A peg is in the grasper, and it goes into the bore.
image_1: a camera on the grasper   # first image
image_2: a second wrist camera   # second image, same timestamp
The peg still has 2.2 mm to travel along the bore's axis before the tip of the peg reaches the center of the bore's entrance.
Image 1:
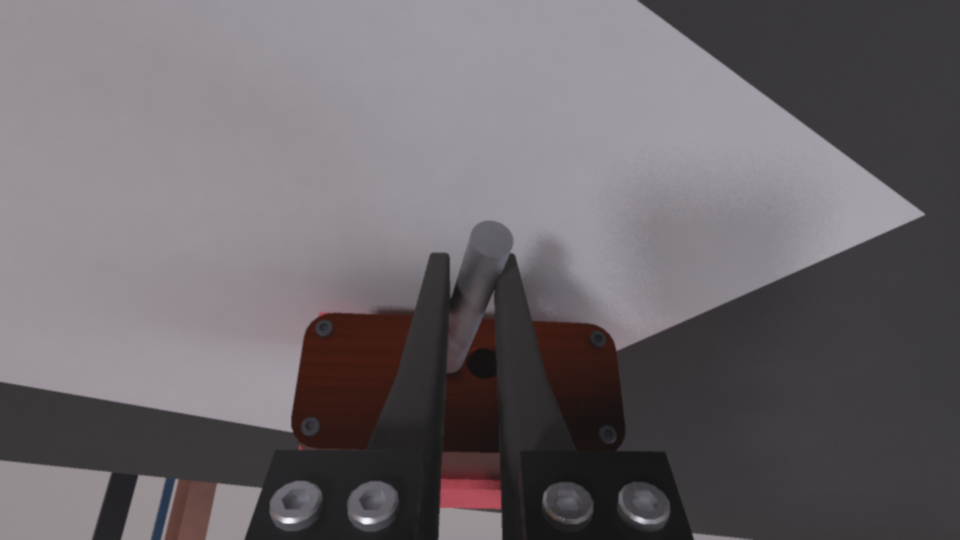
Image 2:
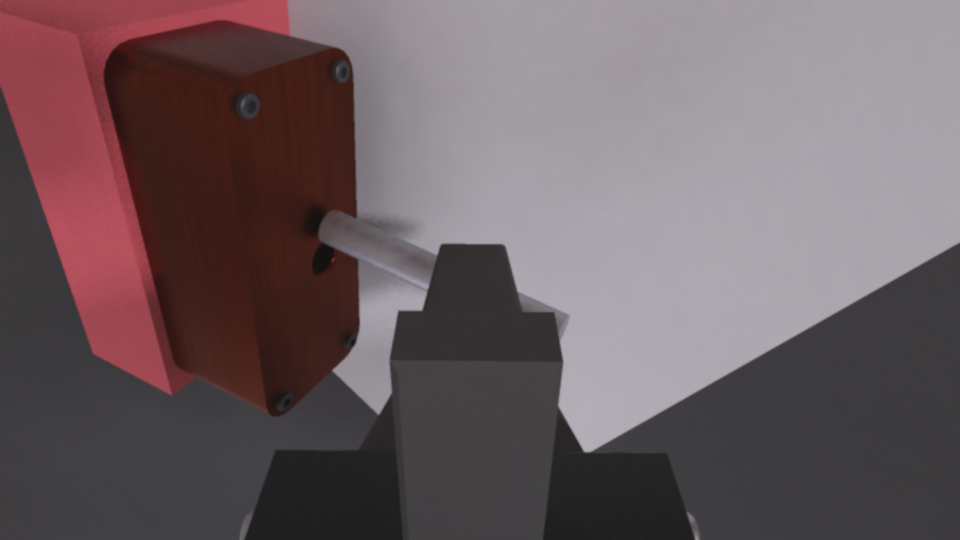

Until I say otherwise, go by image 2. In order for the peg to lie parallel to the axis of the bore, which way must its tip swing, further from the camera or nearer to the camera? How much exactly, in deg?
Further, 3°
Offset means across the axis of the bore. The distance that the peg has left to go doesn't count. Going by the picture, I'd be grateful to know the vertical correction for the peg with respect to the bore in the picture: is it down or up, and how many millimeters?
Down, 8 mm
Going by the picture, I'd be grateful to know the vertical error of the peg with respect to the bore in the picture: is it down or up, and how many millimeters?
Up, 8 mm
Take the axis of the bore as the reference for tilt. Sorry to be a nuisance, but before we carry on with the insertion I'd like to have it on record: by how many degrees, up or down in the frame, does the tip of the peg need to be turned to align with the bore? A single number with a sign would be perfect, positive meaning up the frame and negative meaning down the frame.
-4°
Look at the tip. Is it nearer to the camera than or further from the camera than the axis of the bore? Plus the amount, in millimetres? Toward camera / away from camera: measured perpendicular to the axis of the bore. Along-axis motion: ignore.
Nearer, 7 mm
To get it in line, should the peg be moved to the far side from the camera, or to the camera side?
To the far side from the camera, 7 mm.
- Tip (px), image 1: (448, 358)
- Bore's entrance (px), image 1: (484, 361)
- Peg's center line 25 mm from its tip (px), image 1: (462, 319)
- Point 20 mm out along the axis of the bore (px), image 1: (491, 332)
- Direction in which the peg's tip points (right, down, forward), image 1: [-0.18, 0.50, 0.85]
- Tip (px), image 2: (330, 226)
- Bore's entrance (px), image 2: (325, 257)
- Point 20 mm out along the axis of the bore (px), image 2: (391, 283)
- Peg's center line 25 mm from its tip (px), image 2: (417, 266)
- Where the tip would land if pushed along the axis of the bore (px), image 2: (322, 223)
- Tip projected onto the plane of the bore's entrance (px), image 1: (447, 361)
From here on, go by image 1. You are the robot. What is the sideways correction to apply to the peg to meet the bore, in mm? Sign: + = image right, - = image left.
+10 mm
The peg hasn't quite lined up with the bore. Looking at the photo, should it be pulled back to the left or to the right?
It should be pulled back to the right.
